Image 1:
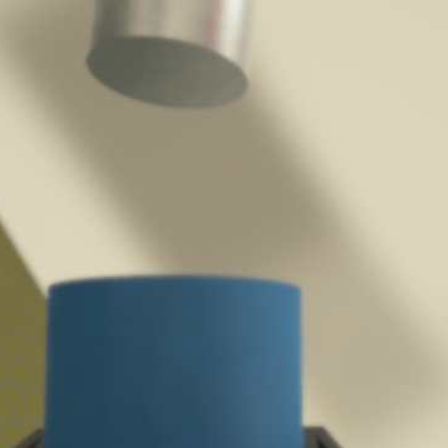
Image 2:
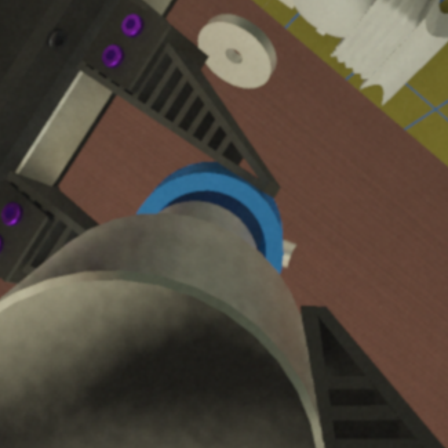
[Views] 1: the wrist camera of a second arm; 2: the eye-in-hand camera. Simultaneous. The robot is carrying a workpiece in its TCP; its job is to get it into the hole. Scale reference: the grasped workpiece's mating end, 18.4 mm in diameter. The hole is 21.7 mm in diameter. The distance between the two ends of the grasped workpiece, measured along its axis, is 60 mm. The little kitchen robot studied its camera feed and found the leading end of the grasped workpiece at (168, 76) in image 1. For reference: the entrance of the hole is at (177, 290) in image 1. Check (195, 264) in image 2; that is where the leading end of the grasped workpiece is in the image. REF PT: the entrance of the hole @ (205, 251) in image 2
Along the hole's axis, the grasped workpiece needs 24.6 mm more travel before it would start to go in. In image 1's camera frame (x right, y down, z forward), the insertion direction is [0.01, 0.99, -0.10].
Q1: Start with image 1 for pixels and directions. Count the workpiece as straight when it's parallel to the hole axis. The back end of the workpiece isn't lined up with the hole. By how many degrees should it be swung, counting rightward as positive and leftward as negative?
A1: -5.2°

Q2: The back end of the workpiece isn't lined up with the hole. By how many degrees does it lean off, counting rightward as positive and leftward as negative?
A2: +5.2°

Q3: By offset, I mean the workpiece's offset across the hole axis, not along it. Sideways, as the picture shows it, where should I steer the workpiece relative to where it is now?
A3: Further right

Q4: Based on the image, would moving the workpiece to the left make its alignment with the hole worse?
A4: Yes

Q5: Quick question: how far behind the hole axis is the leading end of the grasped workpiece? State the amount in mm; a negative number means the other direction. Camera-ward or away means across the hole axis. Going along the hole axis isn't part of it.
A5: -1.0

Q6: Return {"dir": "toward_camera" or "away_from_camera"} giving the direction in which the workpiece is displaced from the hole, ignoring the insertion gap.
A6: {"dir": "toward_camera"}

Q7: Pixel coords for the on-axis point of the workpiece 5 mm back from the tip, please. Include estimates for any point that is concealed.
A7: (172, 35)

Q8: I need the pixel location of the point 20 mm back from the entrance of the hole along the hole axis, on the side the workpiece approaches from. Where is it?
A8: (178, 119)

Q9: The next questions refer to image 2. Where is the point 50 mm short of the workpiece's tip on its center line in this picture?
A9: (139, 415)

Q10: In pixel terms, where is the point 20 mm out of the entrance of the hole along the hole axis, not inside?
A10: (199, 269)

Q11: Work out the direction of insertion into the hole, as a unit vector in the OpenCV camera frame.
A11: [-0.02, -0.02, 1.00]

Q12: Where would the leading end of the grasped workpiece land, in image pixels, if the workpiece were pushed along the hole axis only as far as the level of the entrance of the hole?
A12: (203, 242)

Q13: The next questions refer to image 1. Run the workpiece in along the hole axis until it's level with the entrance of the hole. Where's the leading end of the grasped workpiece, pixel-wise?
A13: (166, 289)

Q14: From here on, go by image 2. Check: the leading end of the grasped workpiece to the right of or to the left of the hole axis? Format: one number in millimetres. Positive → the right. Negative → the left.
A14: -0.4
